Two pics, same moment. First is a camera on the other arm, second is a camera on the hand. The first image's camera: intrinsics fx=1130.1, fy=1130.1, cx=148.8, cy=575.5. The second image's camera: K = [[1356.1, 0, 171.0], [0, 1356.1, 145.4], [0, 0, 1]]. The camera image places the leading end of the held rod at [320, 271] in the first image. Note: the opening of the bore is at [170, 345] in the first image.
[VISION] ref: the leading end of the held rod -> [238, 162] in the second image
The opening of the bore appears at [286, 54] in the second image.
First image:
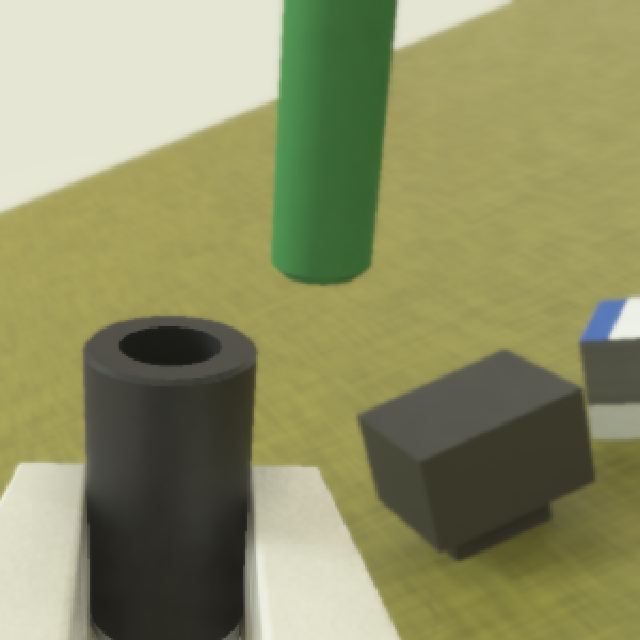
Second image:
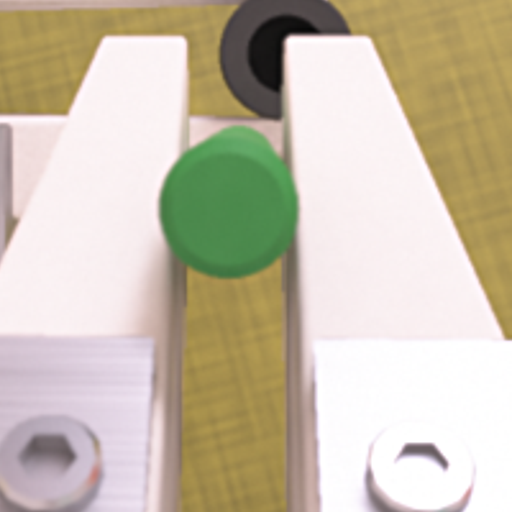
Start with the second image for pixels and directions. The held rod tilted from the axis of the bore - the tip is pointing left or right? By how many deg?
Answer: 1 deg right
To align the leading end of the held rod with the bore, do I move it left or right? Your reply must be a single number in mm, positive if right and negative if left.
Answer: +4.9
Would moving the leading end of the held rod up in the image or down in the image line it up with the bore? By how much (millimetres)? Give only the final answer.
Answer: 10.7 mm up
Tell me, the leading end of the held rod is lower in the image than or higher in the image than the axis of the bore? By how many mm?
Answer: 10.7 mm lower
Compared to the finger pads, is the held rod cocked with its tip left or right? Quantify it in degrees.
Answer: 1 deg right
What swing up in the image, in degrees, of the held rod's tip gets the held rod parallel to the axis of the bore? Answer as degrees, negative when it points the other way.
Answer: +1
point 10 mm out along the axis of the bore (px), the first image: [172, 218]
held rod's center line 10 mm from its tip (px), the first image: [330, 124]
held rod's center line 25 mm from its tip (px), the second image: [236, 173]
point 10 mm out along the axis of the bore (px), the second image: [290, 51]
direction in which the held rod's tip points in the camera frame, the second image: [0.06, -0.02, 1.00]
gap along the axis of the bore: 7.7 mm
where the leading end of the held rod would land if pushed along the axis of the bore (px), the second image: [238, 158]
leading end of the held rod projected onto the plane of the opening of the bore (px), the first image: [311, 372]
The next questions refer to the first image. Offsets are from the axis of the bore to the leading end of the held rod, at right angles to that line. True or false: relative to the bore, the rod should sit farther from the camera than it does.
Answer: True
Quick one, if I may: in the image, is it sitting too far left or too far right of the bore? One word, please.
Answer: right
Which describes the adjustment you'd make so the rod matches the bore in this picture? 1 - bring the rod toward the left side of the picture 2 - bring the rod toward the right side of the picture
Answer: 1
